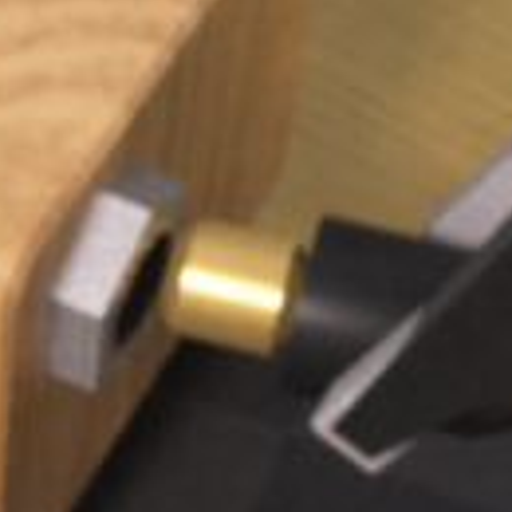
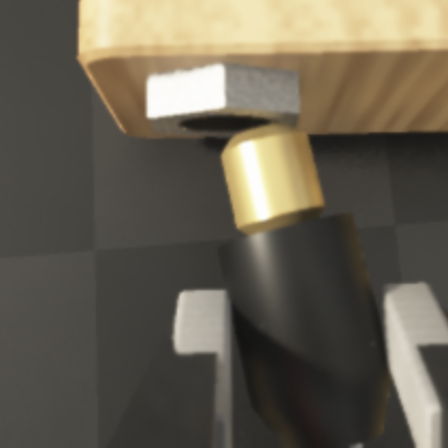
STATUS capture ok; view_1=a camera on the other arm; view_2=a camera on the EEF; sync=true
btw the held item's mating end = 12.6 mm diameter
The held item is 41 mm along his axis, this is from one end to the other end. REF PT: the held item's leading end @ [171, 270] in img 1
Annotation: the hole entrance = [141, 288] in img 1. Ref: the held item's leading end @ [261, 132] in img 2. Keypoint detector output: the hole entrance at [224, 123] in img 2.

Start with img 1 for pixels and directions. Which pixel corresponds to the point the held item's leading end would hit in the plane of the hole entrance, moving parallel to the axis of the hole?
[162, 266]

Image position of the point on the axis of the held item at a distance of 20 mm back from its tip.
[356, 315]

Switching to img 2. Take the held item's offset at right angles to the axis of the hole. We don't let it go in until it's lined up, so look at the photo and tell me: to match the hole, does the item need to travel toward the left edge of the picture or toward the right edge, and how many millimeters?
Toward the left edge, 5.1 mm

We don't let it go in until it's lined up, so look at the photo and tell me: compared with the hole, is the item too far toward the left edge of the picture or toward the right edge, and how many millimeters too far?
Toward the right edge, 5.1 mm

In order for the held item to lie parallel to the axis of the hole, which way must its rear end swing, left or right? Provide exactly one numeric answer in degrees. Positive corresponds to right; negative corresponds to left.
-12.1

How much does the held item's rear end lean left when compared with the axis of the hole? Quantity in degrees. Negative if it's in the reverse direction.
-12.1

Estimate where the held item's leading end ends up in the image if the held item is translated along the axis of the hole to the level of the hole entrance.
[261, 124]

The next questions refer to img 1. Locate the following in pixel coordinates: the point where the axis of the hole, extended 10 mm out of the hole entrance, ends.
[229, 325]

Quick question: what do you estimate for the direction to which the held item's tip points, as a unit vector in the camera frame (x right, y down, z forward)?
[-0.97, -0.24, 0.07]

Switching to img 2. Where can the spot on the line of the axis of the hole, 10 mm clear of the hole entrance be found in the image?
[225, 195]

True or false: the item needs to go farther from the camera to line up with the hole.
False

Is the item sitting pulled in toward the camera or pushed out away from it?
Pushed out away from the camera, 1.8 mm.

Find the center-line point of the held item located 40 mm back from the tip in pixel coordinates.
[333, 432]

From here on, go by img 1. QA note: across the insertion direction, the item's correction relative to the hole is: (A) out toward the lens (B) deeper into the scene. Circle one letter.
A

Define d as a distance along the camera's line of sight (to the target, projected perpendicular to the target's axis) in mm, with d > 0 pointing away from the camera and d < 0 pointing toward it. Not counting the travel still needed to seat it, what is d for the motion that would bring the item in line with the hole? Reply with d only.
-4.6
